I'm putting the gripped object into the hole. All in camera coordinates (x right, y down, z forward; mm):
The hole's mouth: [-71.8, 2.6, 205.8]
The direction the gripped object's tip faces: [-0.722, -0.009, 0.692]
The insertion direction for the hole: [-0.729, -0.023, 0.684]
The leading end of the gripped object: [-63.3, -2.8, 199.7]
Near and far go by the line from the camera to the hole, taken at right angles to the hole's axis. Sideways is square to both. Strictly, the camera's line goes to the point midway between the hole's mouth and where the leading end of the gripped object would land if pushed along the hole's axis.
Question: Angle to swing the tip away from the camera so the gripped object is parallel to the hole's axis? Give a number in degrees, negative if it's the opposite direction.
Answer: -1
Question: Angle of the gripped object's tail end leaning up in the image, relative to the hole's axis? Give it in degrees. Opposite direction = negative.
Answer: 1
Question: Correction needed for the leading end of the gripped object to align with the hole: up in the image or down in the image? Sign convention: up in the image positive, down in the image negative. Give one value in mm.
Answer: -6
